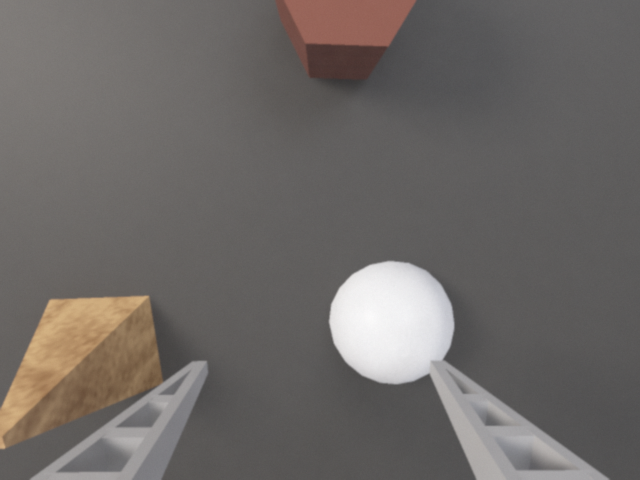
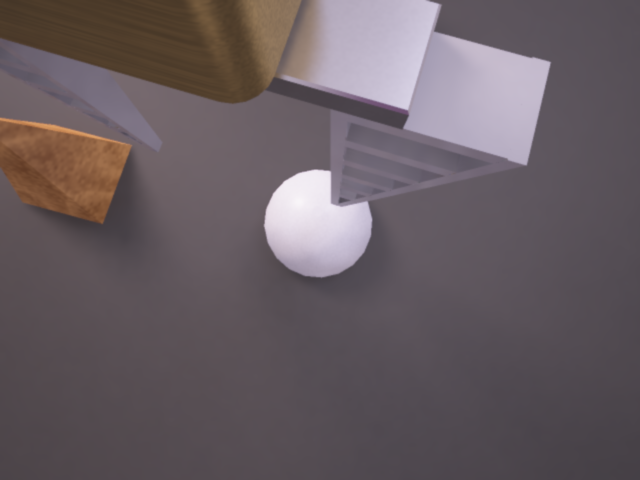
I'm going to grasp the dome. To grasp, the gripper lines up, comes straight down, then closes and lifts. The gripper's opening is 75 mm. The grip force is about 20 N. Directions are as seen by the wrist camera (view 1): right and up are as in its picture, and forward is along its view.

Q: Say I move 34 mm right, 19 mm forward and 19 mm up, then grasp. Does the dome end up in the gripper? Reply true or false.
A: false
